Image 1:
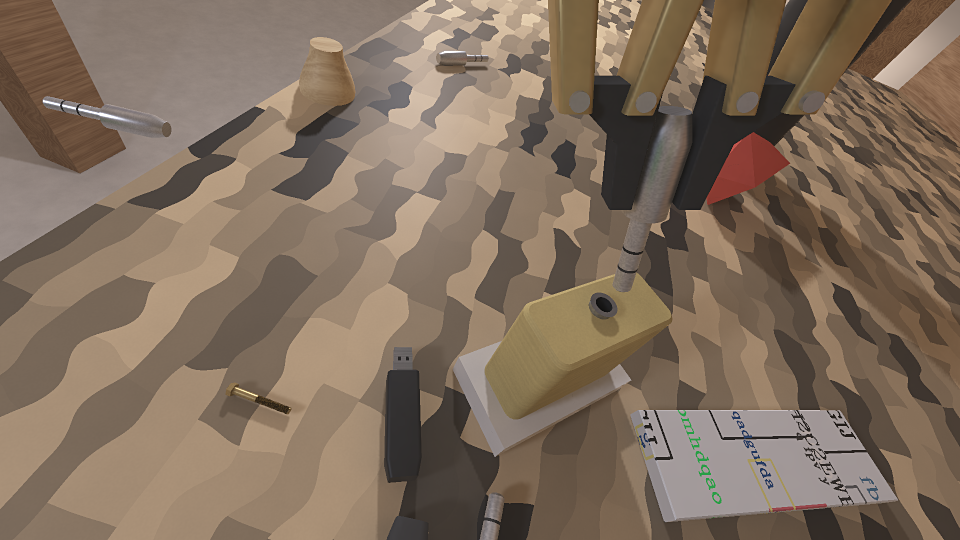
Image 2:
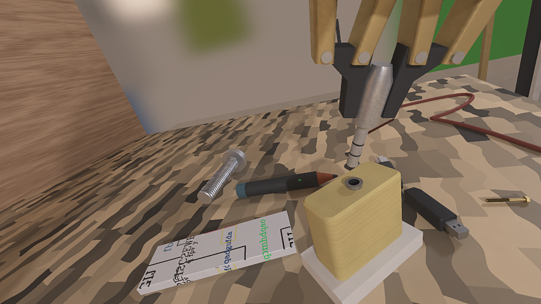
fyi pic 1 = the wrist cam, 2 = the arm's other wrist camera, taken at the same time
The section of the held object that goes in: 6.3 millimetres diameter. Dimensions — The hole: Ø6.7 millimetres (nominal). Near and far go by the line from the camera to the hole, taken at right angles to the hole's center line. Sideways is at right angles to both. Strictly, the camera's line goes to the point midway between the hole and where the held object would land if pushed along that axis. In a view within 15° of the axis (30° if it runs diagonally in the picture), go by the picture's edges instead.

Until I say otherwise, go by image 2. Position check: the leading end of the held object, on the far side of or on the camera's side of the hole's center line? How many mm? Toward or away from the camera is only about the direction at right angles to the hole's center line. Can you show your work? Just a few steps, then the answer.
Image 2: leading end at (351, 165), hole at (353, 182)
Image 1: leading end at (621, 288), hole at (604, 304)
Let g be the gap along the axis, d the offset away from image 2's camera, and s the offset to the right in image 2
s ≈ -0.1 mm
In image 2 it looks 10.2 mm out along the axis: 0.81 g + 0.58 d = 10.2
In image 1 it looks 8.2 mm out along the axis: 0.73 g - 0.6 d - 0.33 s = 8.2
Solving: g = 11.9 mm, d = 0.9 mm
Answer: 0.9 mm to the far side
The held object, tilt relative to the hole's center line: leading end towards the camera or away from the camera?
away
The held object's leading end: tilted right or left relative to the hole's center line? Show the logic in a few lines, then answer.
Leading end at (351, 165)
50 mm back along its center line: (375, 84)
If it were straight, that would be at (340, 82)
The difference has a component of 34.2 px right
At about 2.23 px/mm, that's 34.2 / 2.23 = 15.3 mm
Its upper end leans asin(15.3 / 50) = 18° that way, so its leading end points left
Answer: left
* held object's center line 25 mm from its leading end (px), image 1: (639, 226)
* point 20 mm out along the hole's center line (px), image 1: (634, 272)
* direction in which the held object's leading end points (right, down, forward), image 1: [0.00, 0.79, 0.61]
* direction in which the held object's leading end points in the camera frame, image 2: [0.00, 0.79, 0.61]
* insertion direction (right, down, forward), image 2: [0.26, 0.88, 0.40]
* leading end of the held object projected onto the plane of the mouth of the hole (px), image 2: (353, 181)
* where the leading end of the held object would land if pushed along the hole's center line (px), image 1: (604, 306)
